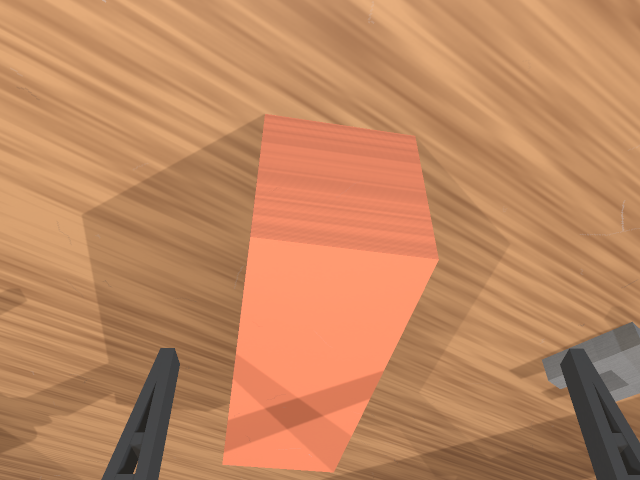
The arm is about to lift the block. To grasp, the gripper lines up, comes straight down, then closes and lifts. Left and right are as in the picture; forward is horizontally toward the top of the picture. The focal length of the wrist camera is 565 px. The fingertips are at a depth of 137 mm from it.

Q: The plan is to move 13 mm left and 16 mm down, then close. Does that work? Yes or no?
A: Yes

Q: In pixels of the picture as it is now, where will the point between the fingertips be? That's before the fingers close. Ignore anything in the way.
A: (318, 304)

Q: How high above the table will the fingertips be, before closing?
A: 40 mm

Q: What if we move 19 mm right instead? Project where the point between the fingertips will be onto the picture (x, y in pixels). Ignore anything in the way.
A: (448, 356)

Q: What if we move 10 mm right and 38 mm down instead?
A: (396, 241)

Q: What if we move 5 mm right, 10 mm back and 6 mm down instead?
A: (385, 357)

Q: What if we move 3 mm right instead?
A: (384, 356)

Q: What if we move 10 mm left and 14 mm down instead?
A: (330, 311)
